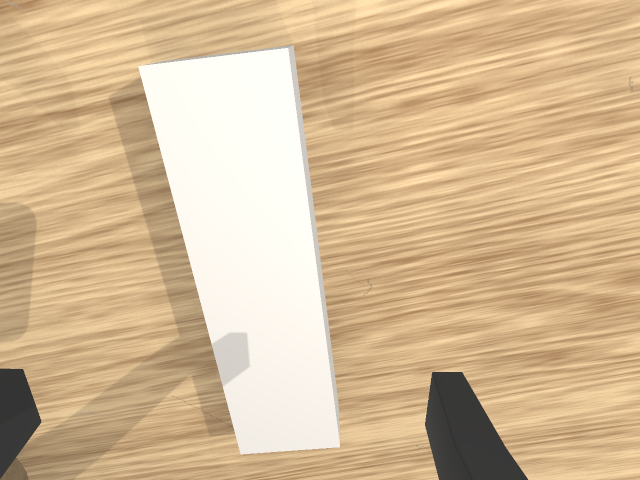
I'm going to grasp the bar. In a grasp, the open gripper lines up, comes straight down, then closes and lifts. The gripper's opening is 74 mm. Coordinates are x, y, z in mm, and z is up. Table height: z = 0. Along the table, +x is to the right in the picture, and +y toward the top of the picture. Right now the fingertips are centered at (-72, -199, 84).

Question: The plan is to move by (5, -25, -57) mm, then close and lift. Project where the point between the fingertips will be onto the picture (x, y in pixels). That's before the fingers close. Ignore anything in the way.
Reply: (283, 327)

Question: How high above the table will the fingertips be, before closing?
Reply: 27 mm

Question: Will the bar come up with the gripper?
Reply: No.

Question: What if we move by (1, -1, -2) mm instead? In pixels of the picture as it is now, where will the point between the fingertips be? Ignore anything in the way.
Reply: (239, 394)

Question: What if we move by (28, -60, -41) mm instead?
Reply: (353, 445)

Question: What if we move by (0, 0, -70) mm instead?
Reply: (271, 239)

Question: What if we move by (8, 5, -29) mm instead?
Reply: (282, 292)

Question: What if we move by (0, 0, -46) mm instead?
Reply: (261, 276)
